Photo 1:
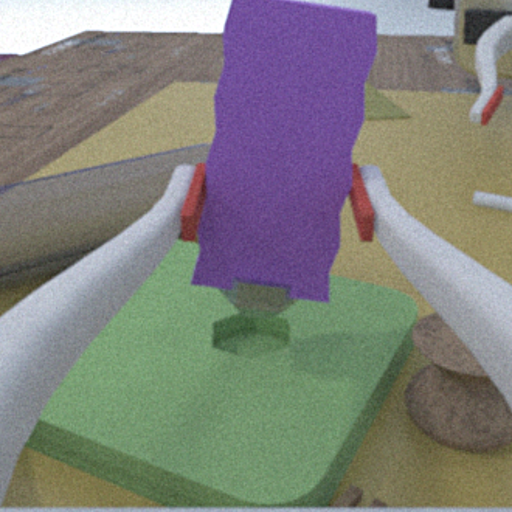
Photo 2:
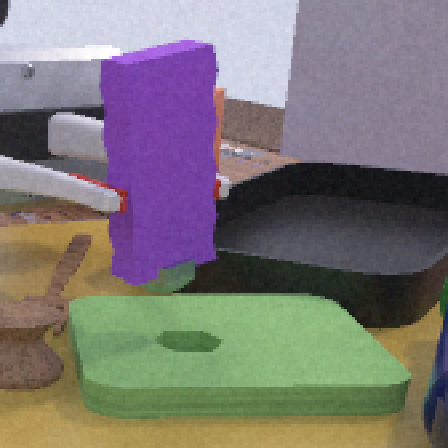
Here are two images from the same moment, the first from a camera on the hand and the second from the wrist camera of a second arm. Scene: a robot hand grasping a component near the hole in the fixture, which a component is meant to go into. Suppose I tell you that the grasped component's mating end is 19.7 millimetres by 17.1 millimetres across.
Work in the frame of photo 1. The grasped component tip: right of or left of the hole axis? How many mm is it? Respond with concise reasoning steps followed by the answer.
Bottom at (256, 307), hole at (251, 333)
Gap along the axis ≈ 14.3 mm
Pushed straight in, it lands at (257, 361)
Its miss has a component of 5.8 px right
Scale that way ≈ 4.22 px/mm
Offset = 5.8 / 4.22 = 1.4 mm
Final answer: 1.4 mm right
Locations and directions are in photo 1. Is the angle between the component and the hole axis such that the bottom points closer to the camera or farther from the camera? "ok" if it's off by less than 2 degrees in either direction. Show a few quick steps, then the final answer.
If it were straight, the component would be seen about 59° from end-on
It's seen about 62° from end-on
Its top leans 62 - 59 = 3° farther from the camera, so its bottom points closer to the camera
Final answer: Closer
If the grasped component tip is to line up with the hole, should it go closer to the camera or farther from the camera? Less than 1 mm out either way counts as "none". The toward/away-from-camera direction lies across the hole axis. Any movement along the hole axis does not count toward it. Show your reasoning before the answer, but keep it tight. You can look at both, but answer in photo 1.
Photo 1: bottom at (256, 307), hole at (251, 333)
Photo 2: bottom at (164, 285), hole at (188, 340)
Let g be the gap along the axis, d the offset away from photo 1's camera, and s the offset to the right in photo 1
s ≈ 1.4 mm
In photo 1 it looks 5.5 mm out along the axis: 0.84 g + 0.54 d = 5.5
In photo 2 it looks 16.1 mm out along the axis: 0.94 g - 0.25 d - 0.22 s = 16.1
Solving: g = 14.3 mm, d = -12.0 mm
Final answer: Farther
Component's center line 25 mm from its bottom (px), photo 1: (273, 202)
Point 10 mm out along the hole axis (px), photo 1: (250, 297)
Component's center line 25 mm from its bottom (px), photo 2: (162, 205)
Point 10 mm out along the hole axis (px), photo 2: (191, 309)
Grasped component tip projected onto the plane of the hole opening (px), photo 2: (161, 330)
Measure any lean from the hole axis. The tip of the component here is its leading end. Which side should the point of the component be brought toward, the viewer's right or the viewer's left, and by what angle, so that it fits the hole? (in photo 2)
The viewer's left, 5°
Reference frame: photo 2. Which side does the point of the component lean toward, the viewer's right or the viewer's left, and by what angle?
The viewer's right, 5°
